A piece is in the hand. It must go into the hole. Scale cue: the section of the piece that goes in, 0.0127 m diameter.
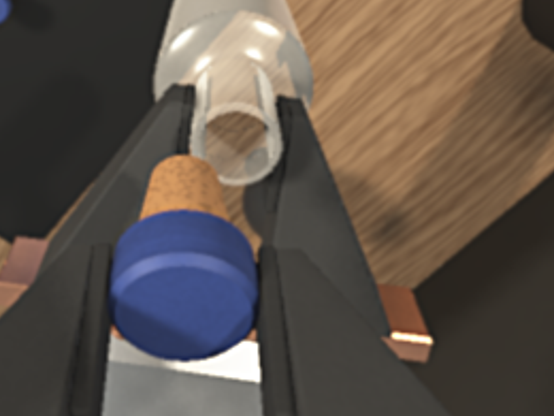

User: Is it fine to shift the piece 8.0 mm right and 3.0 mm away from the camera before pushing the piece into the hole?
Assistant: Not yet. Tilt the piece's back end 2° left and 10° toward the camera, pivoting on its tip. Then make that move, and push it straight in.
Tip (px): (184, 182)
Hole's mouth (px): (236, 145)
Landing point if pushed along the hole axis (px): (190, 128)
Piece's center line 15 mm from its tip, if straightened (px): (178, 242)
